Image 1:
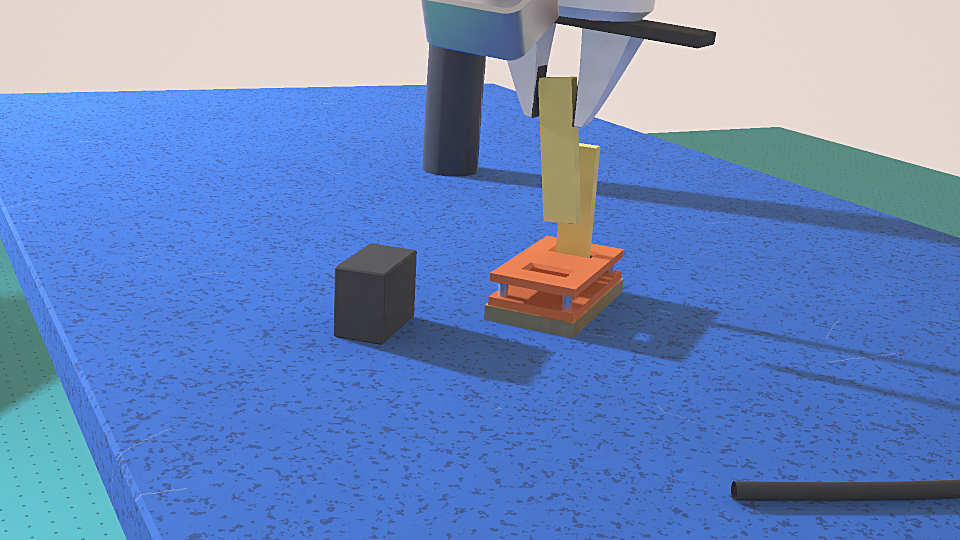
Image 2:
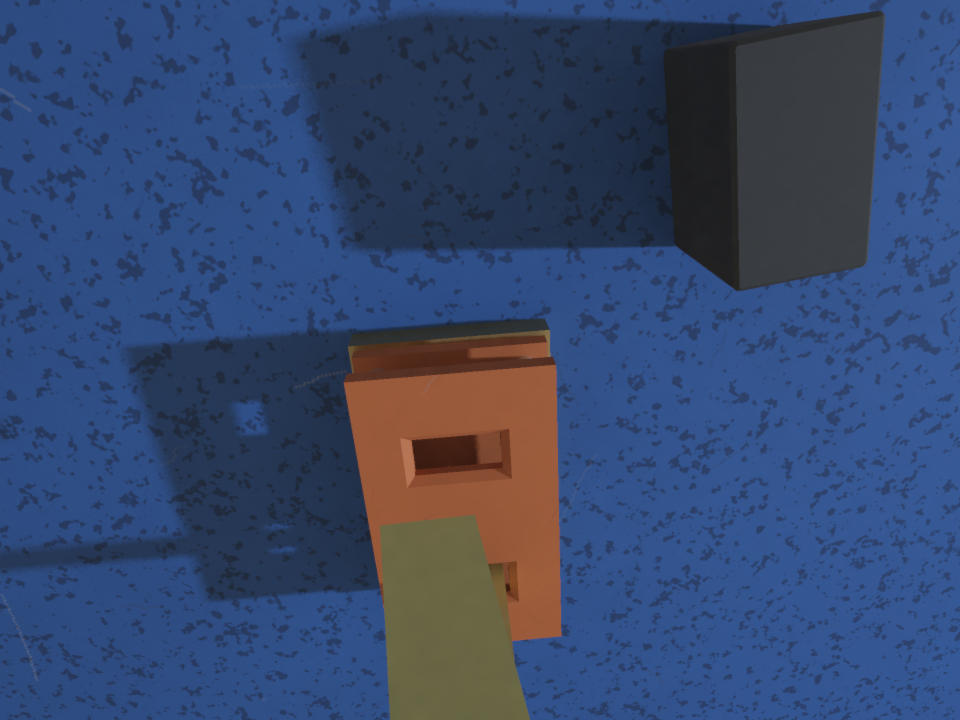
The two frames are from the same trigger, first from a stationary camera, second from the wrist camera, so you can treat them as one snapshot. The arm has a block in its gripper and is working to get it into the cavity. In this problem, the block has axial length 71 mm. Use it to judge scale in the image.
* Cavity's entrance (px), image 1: (548, 269)
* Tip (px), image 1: (562, 221)
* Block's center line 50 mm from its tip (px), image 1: (558, 120)
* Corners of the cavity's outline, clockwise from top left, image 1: (526, 268), (532, 263), (570, 270), (563, 275)
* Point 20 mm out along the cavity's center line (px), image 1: (551, 231)
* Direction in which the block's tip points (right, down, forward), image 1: [0.05, 0.96, 0.26]
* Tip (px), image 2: (428, 533)
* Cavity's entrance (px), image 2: (457, 458)
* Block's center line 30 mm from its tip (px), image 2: (449, 666)
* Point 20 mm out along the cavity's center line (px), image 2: (459, 514)
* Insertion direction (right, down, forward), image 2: [-0.06, -0.42, 0.91]
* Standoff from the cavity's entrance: 26.8 mm
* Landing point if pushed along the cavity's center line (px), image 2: (430, 455)
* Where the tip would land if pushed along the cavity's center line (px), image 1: (557, 272)
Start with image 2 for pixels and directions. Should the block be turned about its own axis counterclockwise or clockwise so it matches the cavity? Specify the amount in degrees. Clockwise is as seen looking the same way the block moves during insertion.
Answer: Counterclockwise, 4°
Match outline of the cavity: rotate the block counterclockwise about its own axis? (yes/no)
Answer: Yes
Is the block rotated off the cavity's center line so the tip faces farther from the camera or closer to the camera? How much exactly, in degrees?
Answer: 0°
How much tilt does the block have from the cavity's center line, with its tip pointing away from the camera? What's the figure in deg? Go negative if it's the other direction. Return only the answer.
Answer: 0
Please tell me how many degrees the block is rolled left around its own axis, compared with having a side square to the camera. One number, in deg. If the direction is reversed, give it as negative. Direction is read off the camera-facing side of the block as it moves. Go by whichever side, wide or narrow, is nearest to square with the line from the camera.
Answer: -5
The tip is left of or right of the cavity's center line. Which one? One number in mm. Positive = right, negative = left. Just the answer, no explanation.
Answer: -5.9
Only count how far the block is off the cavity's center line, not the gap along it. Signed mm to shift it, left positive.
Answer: -5.9 mm
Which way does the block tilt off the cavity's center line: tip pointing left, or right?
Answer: Left
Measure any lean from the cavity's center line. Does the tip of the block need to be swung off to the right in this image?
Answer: Yes.
